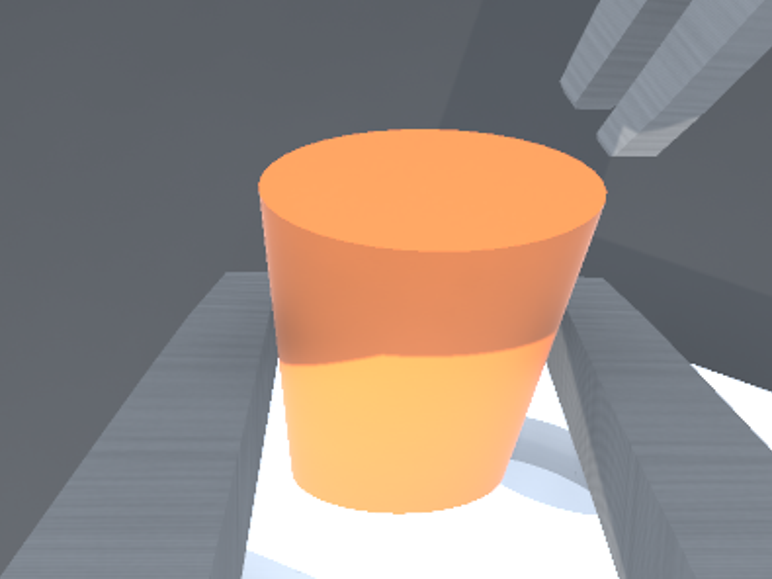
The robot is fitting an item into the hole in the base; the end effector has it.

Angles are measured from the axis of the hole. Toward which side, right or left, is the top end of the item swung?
right

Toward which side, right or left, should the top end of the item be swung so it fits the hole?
left

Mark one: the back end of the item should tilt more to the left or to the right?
left

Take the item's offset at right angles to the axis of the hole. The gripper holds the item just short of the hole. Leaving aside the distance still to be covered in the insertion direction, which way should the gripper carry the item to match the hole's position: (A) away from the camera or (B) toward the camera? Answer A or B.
A

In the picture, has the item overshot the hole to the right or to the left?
It has overshot to the left.

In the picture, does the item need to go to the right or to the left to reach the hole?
It needs to go to the right.

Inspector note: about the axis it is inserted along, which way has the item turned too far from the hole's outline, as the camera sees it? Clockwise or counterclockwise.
counterclockwise

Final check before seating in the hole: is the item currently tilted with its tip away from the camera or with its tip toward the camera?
It is tilted with its tip 3° away from the camera.
